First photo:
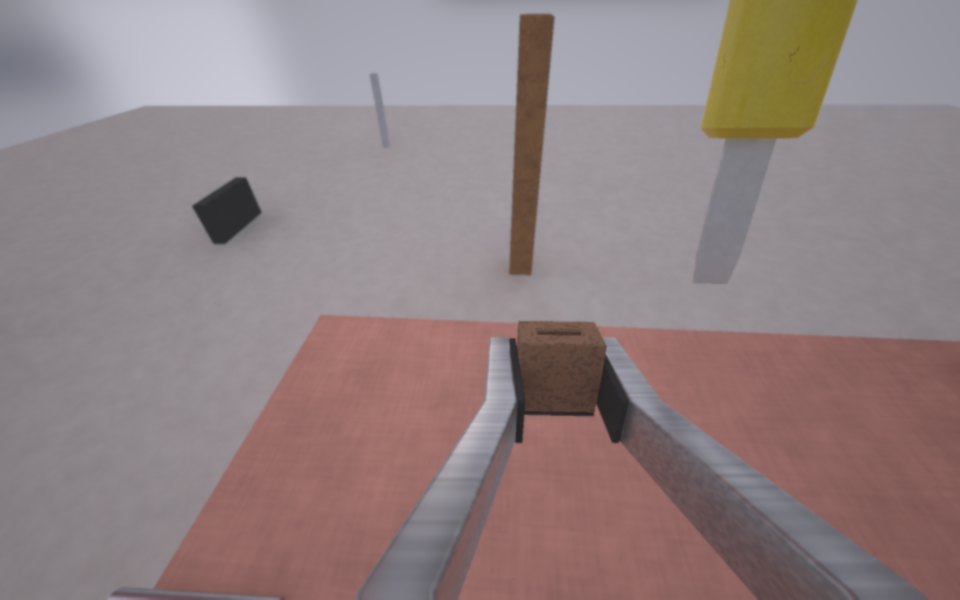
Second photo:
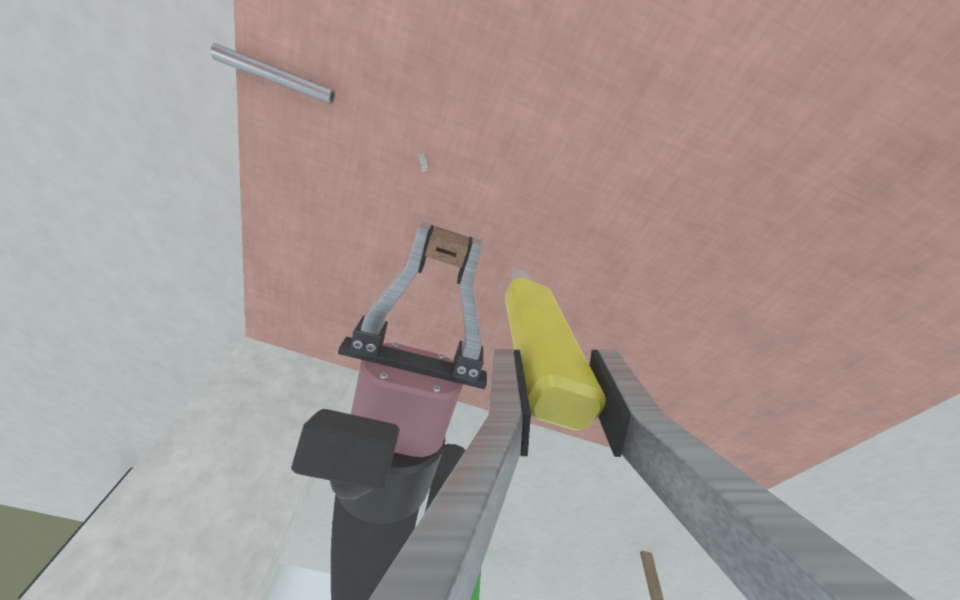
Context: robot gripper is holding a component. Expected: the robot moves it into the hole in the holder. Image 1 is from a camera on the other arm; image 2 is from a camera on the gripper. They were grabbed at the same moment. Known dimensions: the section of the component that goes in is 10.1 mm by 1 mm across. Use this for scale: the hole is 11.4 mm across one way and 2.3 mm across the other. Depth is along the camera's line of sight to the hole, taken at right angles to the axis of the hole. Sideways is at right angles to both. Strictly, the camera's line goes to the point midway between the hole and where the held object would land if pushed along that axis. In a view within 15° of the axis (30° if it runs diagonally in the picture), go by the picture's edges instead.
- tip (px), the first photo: (709, 283)
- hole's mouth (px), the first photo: (560, 331)
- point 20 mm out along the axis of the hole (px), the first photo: (568, 259)
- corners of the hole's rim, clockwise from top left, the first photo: (537, 329), (581, 329), (583, 334), (538, 333)
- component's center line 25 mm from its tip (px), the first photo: (738, 183)
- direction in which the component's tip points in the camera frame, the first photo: [0.01, 0.91, 0.42]
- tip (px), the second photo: (519, 270)
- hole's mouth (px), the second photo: (446, 252)
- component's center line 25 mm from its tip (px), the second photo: (524, 287)
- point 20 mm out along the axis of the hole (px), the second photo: (443, 264)
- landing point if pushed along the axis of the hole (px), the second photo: (516, 263)
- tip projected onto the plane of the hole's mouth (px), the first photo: (698, 321)

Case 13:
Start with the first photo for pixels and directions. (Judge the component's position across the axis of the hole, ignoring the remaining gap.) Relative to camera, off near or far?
Far

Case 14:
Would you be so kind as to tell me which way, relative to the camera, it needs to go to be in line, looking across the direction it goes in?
Toward the camera

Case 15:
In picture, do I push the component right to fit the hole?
No

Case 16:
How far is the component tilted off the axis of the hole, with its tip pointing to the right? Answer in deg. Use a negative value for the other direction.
1

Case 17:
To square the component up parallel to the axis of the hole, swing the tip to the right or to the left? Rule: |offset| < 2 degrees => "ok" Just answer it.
ok

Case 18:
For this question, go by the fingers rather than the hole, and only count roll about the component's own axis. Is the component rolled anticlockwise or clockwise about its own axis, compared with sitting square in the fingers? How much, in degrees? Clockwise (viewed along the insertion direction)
21 degrees clockwise

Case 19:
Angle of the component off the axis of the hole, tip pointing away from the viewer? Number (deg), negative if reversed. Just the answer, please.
-1

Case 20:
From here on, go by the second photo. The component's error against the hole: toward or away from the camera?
Away
